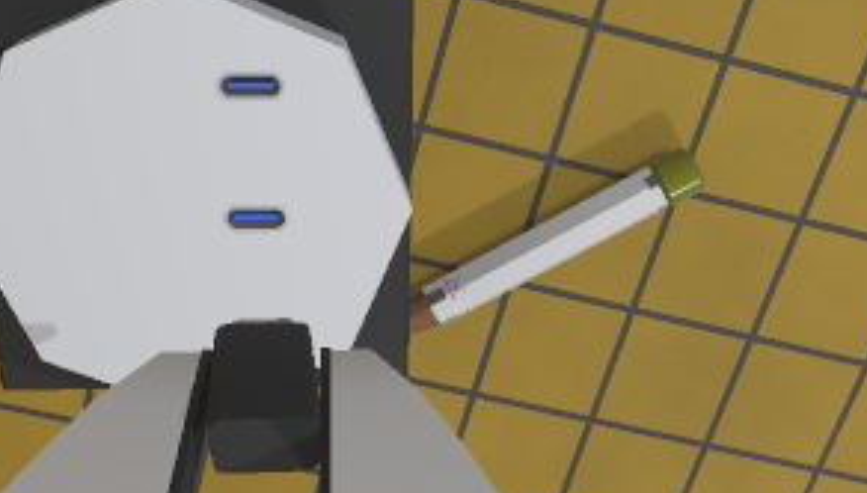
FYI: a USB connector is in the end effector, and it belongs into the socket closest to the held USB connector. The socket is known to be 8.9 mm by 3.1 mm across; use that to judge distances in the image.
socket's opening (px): (256, 218)
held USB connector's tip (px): (262, 328)
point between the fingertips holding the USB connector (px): (267, 368)
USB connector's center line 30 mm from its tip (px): (264, 420)
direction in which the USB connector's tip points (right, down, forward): [-0.08, -0.32, 0.95]
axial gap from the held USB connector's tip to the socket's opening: 41.1 mm
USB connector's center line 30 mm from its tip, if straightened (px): (247, 448)
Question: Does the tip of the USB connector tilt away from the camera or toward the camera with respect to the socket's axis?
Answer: away
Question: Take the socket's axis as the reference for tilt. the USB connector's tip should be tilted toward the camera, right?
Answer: yes
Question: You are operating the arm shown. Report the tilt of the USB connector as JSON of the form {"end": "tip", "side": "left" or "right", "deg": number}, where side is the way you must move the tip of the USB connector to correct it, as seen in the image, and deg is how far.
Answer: {"end": "tip", "side": "right", "deg": 2}
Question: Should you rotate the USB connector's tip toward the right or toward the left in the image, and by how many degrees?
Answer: Toward the right, 2°
